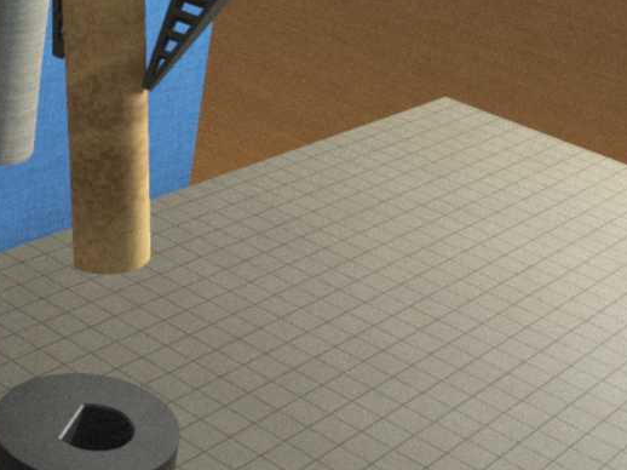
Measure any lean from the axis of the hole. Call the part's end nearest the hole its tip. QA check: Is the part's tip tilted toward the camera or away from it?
The tip is tilted 3° toward the camera.

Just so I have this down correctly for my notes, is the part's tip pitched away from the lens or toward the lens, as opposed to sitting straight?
Toward

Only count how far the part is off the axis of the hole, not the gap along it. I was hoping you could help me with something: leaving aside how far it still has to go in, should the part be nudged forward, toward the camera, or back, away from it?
forward

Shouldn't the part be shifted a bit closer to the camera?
Yes

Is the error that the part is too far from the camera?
Yes

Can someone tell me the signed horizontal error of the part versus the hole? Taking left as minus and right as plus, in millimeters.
-2.4 mm

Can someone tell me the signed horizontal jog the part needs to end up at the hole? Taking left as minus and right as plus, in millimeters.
+2.4 mm

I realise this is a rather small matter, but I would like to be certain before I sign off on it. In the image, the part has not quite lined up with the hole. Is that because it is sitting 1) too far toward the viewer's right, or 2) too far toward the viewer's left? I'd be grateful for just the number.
2

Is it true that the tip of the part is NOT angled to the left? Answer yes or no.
yes

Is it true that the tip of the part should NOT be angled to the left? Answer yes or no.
no
